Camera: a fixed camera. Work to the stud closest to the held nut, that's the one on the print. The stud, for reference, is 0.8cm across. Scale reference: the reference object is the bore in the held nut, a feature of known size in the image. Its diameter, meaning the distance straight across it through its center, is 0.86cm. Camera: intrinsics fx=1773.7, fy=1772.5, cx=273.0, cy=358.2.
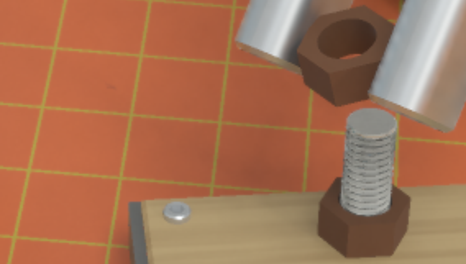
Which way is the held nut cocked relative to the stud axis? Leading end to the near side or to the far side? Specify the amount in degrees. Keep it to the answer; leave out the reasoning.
Far side, 10 degrees

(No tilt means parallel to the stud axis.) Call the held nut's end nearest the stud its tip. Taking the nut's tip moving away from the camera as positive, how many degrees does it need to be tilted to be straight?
-10°

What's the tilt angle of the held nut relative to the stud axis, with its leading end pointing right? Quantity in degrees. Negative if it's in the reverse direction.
12

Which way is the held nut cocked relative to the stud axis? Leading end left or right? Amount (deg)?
Right, 12 degrees

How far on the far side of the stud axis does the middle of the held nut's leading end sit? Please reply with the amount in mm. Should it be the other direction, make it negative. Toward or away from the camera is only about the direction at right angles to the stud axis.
-6
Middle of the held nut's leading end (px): (354, 74)
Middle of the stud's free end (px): (372, 121)
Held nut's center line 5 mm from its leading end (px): (348, 48)
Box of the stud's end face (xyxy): [347, 107, 397, 135]
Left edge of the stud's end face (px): (347, 119)
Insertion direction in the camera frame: [-0.04, 0.75, 0.66]
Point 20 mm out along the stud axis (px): (381, 6)
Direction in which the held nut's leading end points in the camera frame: [0.19, 0.63, 0.76]
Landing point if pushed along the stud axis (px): (348, 141)
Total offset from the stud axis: 7 mm
